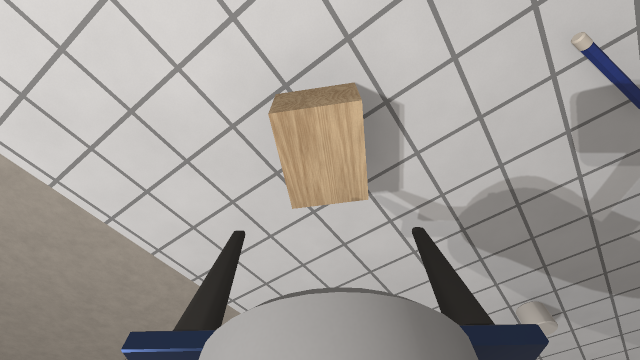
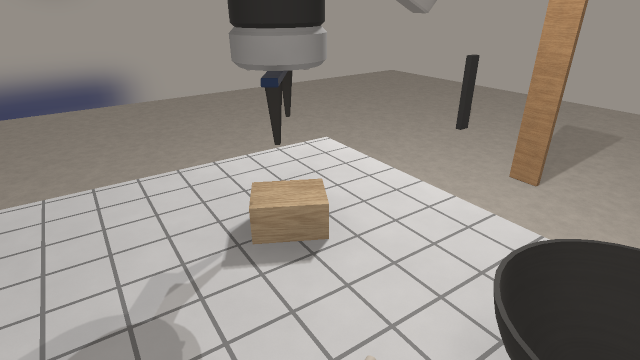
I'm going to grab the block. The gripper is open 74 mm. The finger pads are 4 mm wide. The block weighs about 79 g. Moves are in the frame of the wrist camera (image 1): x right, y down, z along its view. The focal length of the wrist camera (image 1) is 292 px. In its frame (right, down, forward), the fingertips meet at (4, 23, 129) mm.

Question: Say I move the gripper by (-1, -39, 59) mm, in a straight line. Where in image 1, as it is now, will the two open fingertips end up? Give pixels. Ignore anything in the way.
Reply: (267, 155) and (381, 153)

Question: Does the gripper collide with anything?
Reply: No
